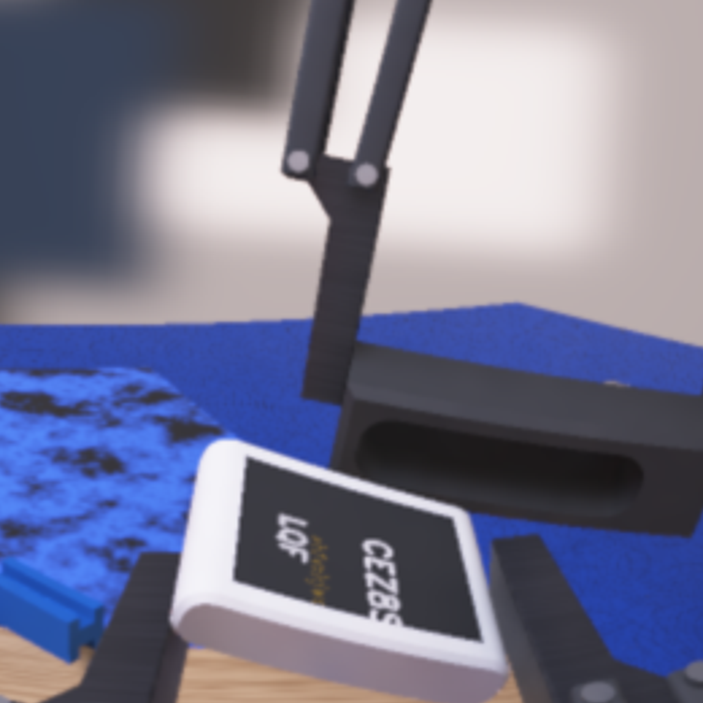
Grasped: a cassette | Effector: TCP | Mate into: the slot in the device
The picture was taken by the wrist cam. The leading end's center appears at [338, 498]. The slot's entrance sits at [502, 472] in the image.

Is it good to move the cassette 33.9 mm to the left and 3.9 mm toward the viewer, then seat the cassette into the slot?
No. That move goes the wrong way. Swing the cassette's back end 9° to the left, pivoting on its leading end. Roll it 13° anticlockwise, as seen from its back end. Move the cassette 33.9 mm to the right and 3.9 mm toward the viewer. Then guide it straight in.

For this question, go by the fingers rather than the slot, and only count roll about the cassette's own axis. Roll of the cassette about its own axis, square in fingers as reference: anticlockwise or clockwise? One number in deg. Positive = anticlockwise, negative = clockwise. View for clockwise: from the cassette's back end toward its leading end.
-25
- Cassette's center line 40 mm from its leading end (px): [345, 634]
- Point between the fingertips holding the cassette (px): [341, 583]
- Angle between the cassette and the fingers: 10°
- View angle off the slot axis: 35°
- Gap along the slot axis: 6.4 mm
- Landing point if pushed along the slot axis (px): [341, 481]
